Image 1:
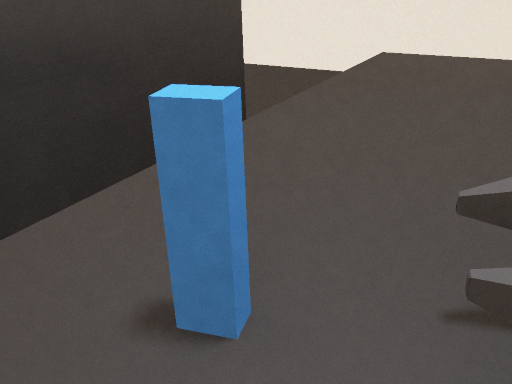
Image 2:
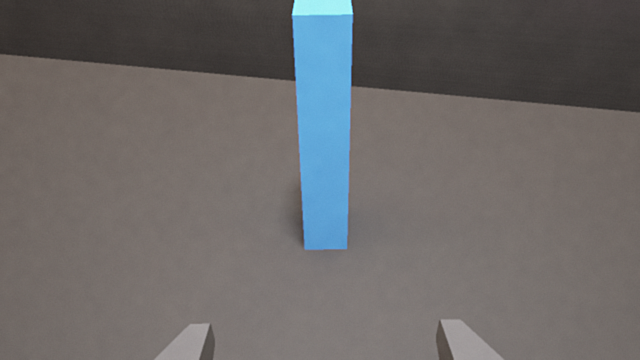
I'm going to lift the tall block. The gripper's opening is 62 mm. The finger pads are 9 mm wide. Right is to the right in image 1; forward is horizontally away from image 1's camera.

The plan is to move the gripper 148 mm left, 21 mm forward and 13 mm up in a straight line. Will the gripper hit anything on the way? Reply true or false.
true
